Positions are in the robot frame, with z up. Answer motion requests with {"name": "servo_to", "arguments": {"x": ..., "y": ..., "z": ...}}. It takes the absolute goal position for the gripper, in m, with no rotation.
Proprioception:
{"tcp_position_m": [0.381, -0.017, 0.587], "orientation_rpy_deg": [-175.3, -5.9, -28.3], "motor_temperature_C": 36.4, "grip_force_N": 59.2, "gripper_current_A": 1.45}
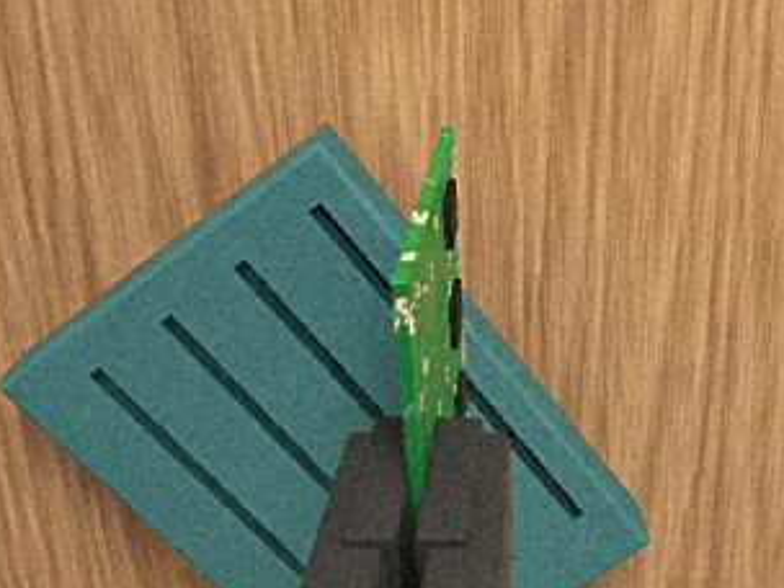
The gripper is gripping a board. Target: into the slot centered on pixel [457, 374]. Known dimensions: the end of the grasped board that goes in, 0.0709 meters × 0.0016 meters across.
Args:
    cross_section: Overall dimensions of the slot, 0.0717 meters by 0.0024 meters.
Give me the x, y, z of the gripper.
[0.381, -0.017, 0.587]
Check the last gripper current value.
1.45 A
